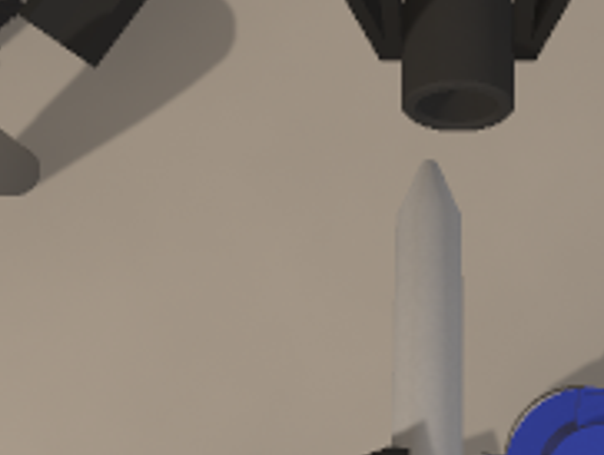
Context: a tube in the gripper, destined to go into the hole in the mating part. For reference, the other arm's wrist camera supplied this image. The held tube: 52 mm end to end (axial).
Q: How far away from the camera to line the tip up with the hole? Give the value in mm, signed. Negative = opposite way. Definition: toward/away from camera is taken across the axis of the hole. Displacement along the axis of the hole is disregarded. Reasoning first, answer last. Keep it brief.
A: Tip at (429, 163), hole at (457, 109)
Gap along the axis ≈ 1.7 mm
Pushed straight in, it lands at (429, 151)
Its miss has a component of 41.6 px away from the camera
Scale that way ≈ 3.35 px/mm
Offset = 41.6 / 3.35 = 12.4 mm
Answer: -12.4

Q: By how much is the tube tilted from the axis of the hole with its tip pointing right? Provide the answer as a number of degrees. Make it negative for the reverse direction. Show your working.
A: Tip at (429, 163)
30 mm back along its center line: (427, 395)
If it were straight, that would be at (427, 395)
The difference has a component of 0.0 px left
At about 8.42 px/mm, that's 0.0 / 8.42 = 0.0 mm
Its rear end leans asin(0.0 / 30) = 0° that way
Answer: 0

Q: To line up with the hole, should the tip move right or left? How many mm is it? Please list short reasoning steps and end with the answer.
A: Tip at (429, 163), hole at (457, 109)
Gap along the axis ≈ 1.7 mm
Pushed straight in, it lands at (429, 151)
Its miss has a component of 28.0 px left
Scale that way ≈ 8.0 px/mm
Offset = 28.0 / 8.0 = 3.5 mm
Answer: 3.5 mm right
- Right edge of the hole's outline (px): (497, 109)
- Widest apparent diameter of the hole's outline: 78 px
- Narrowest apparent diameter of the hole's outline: 34 px
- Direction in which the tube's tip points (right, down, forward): [0.00, -0.92, 0.40]
